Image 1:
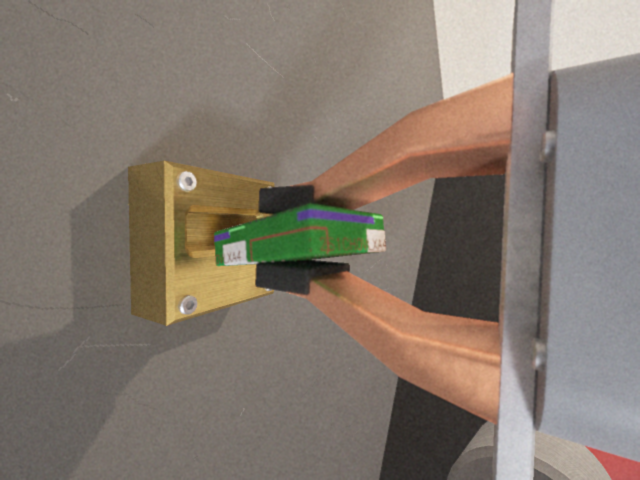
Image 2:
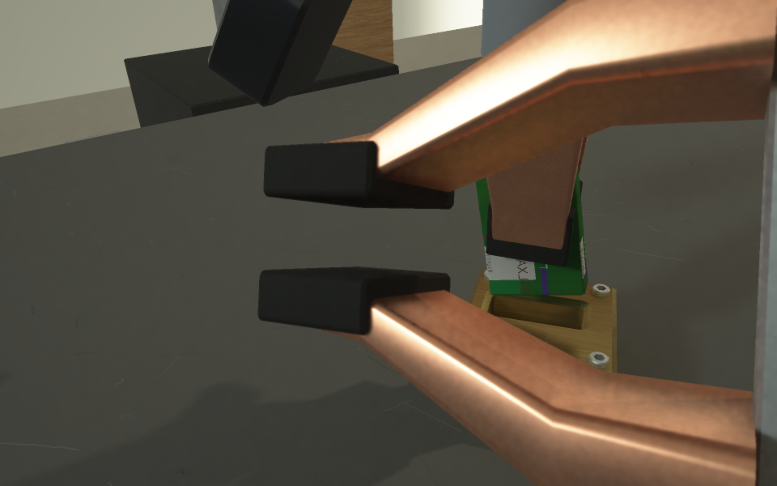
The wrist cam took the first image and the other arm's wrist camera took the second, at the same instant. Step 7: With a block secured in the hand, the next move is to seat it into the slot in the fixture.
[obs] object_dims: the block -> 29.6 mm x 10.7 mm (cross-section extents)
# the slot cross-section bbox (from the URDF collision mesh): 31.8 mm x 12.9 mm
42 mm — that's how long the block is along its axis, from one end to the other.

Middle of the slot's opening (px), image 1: x=230, y=231
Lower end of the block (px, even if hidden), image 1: x=255, y=248
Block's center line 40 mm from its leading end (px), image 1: x=347, y=231
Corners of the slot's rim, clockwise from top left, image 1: x=190, y=211, x=260, y=214, x=260, y=246, x=190, y=252
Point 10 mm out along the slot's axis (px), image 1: x=250, y=231
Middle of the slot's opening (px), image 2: x=536, y=307
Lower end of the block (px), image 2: x=538, y=289
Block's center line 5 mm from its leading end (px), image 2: x=537, y=274
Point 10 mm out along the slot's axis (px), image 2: x=538, y=283
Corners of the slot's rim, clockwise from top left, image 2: x=492, y=290, x=585, y=304, x=583, y=326, x=486, y=311
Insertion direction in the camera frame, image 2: [0.03, 0.87, 0.49]
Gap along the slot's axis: 11.5 mm
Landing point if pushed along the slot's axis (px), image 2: x=535, y=317
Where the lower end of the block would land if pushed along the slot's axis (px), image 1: x=231, y=246

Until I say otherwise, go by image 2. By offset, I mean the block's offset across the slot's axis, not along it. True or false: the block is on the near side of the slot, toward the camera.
True

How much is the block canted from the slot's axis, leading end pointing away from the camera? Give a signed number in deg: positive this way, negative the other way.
-10.5

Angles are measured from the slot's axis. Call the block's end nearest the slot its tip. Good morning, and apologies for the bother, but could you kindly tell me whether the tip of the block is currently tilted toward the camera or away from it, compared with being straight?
Toward

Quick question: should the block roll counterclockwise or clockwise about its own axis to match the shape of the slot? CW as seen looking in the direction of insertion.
Counterclockwise

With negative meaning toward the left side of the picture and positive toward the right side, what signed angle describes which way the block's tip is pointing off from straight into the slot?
+11.2°
